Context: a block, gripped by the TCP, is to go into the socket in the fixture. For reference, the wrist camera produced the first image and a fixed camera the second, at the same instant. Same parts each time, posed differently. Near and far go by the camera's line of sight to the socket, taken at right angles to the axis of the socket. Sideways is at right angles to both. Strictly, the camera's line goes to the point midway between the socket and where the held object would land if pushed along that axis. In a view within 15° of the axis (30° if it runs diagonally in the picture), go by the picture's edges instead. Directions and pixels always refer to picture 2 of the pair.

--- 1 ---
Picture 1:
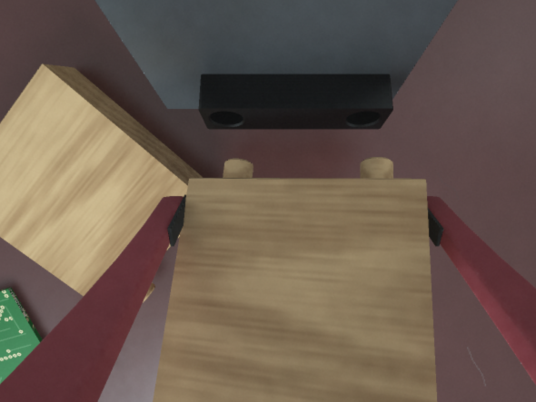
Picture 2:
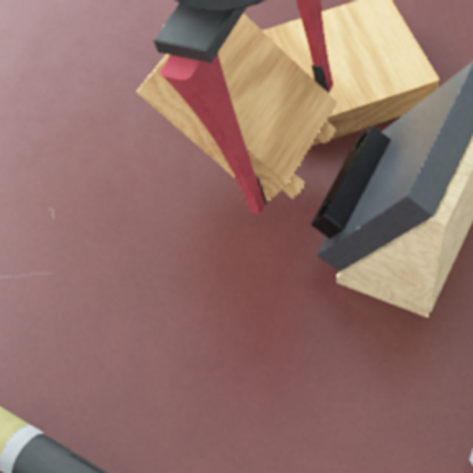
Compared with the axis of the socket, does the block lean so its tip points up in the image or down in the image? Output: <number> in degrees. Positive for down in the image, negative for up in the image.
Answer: 5
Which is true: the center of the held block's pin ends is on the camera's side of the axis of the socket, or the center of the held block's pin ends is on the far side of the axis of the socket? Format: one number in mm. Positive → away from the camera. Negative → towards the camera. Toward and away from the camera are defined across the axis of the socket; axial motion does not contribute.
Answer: 0.0
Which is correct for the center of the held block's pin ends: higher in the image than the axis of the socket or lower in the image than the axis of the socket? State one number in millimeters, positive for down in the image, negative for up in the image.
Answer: 3.2

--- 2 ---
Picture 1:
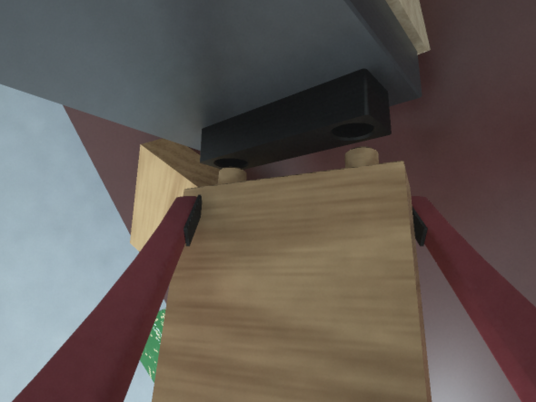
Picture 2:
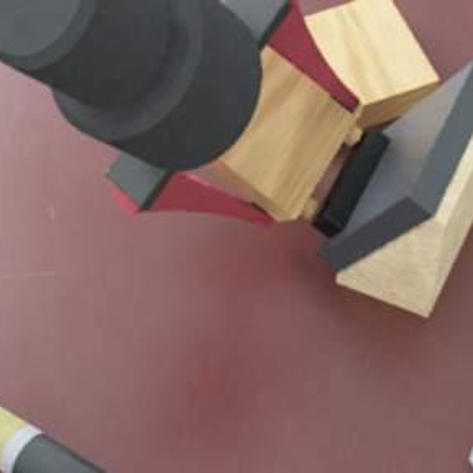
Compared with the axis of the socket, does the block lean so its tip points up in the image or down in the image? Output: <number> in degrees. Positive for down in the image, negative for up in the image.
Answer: 2
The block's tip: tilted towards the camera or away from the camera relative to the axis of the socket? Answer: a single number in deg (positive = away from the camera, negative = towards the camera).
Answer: 7
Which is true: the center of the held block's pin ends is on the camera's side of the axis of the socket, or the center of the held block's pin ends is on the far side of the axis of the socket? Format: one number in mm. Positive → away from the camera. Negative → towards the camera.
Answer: 8.4
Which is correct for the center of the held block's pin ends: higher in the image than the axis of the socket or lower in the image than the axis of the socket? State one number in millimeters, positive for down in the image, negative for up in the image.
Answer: 1.9

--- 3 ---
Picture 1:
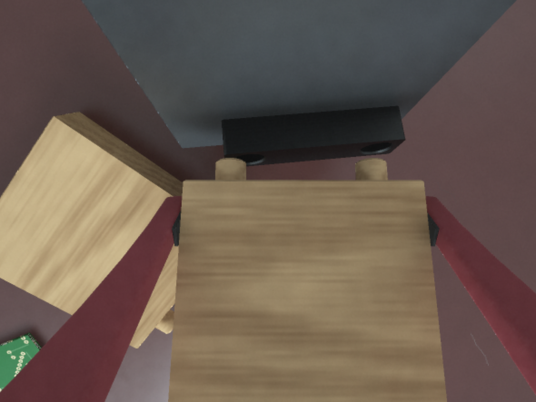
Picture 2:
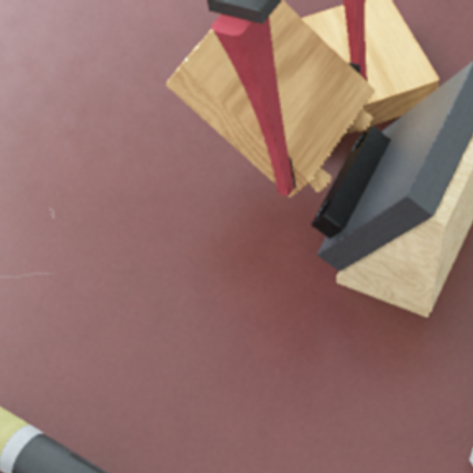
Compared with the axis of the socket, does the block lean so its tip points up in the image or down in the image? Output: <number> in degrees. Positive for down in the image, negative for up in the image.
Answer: 5
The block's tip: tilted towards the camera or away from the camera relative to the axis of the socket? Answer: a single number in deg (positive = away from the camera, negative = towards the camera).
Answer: -3
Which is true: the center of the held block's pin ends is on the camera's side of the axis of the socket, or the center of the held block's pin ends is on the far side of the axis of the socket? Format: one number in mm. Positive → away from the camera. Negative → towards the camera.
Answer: -2.1
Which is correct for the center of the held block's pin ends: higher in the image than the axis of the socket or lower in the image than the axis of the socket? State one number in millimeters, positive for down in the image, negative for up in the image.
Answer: -7.6

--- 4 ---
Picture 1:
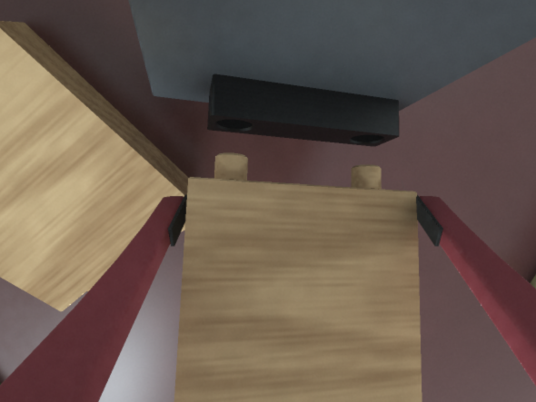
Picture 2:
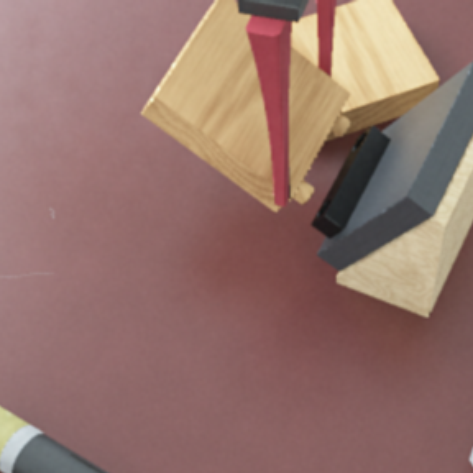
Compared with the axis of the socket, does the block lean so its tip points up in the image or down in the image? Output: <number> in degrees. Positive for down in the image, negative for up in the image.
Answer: 0
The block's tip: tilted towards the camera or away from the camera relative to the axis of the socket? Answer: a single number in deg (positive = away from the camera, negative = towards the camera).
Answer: 0
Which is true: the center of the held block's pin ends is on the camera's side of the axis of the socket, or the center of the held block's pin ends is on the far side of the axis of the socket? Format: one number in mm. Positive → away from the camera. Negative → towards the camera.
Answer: 0.3
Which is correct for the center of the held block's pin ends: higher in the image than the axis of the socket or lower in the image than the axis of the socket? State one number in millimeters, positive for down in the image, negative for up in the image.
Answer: -0.1
